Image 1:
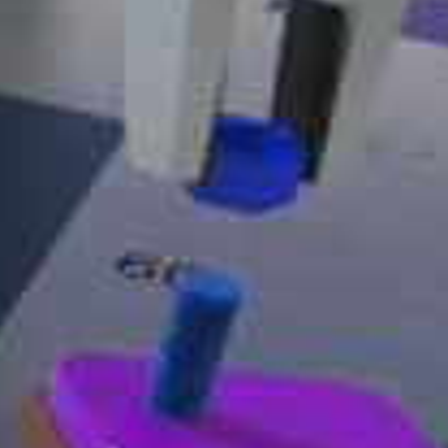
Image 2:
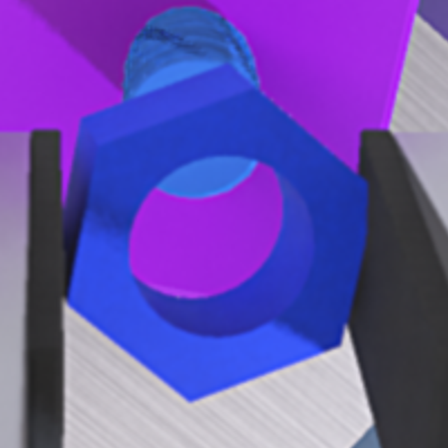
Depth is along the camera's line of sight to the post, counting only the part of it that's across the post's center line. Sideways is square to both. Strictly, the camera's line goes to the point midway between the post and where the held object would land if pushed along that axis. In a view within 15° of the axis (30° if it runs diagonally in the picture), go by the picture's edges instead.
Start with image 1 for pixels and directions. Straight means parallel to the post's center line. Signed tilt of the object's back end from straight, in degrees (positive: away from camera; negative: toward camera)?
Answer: -6°
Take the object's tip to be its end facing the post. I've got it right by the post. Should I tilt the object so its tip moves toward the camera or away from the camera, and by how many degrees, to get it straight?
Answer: Tip toward the camera, 6°
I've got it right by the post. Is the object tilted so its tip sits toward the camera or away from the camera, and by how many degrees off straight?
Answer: Tip away from the camera, 6°
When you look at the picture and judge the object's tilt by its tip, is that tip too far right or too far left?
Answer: The tip is too far right.
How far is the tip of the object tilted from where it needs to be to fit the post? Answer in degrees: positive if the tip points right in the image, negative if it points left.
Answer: +7°
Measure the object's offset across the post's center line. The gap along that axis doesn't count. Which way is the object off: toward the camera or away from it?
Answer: Away from the camera, 2.1 mm.
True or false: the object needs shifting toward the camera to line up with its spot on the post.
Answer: True
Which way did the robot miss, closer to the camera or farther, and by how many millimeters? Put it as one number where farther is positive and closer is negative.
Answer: +2.1 mm
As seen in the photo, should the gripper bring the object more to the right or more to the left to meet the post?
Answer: It should bring it more to the right.
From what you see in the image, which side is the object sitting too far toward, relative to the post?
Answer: The left
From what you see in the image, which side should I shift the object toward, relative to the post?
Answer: The right
